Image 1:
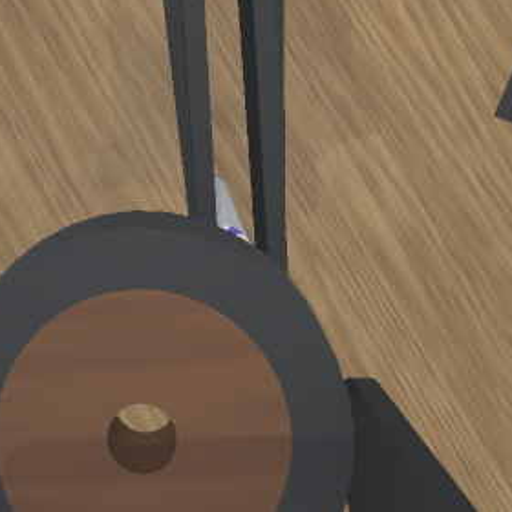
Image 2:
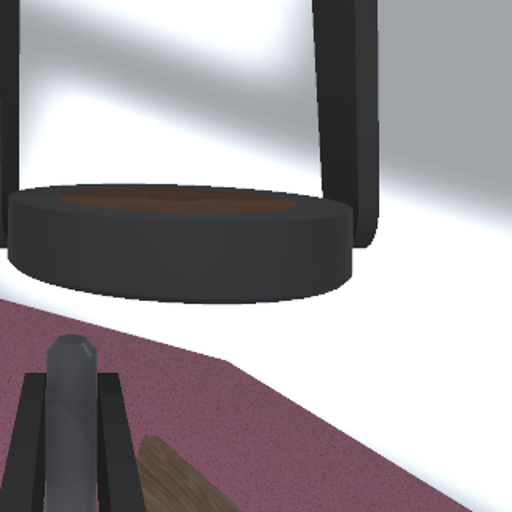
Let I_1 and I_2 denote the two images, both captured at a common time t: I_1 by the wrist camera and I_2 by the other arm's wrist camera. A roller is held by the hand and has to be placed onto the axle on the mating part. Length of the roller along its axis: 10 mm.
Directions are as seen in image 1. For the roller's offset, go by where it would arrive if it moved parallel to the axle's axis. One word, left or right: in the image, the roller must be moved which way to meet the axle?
right

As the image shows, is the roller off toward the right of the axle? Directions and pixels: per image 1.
No

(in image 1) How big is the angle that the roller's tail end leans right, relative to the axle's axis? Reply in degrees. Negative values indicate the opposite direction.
-1

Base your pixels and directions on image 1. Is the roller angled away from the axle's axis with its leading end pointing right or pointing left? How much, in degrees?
1° right

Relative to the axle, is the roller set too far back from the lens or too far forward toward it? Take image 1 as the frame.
Too far back from the lens, 3 mm.

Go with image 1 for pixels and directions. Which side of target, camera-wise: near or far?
Far.
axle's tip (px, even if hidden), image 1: [250, 336]
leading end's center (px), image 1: [145, 400]
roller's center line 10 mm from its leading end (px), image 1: [142, 439]
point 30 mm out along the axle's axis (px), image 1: [281, 442]
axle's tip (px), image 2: [71, 339]
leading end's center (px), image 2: [173, 261]
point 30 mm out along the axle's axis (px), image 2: [72, 142]
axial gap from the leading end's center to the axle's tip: 11 mm
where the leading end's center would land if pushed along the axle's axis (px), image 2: [173, 331]
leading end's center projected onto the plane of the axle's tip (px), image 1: [146, 365]
